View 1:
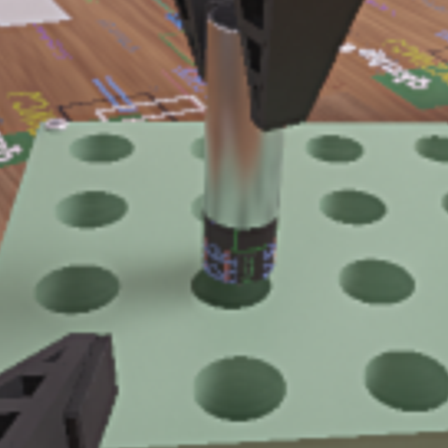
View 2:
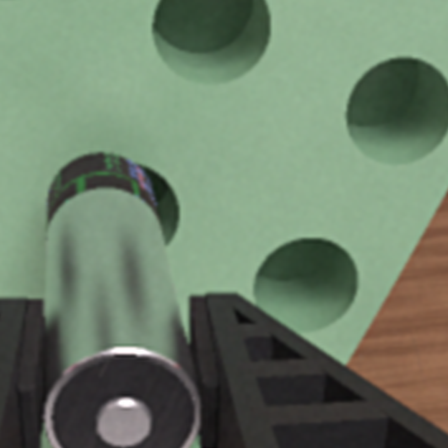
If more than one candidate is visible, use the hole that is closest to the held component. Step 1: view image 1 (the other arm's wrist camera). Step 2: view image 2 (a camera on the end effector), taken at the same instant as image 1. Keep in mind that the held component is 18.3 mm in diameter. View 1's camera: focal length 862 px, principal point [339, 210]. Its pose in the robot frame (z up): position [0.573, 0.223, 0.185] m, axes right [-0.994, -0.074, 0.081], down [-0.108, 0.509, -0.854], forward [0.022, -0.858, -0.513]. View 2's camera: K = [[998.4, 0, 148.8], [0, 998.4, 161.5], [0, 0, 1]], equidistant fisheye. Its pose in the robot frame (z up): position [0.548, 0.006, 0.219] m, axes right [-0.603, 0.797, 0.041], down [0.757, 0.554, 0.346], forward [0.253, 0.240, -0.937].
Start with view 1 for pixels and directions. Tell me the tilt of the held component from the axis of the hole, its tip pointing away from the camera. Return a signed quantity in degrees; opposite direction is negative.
2

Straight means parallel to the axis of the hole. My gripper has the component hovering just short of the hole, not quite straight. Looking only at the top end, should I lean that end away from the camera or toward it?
Away from the camera.

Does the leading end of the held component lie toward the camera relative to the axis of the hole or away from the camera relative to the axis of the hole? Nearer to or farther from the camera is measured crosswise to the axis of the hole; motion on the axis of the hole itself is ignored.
Away

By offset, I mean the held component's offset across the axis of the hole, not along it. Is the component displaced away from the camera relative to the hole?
Yes

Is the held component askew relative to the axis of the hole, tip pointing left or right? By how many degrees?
Left, 1°
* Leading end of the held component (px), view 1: [238, 262]
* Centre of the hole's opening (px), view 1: [231, 284]
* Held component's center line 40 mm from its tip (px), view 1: [245, 121]
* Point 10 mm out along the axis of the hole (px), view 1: [232, 251]
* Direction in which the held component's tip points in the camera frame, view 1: [-0.11, 0.83, 0.54]
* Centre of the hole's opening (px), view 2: [123, 215]
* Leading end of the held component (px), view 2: [100, 201]
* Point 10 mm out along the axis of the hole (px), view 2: [124, 238]
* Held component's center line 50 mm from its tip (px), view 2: [116, 351]
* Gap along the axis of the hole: 2.9 mm
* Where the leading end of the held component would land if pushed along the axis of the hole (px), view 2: [100, 195]
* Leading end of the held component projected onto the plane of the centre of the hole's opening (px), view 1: [238, 272]
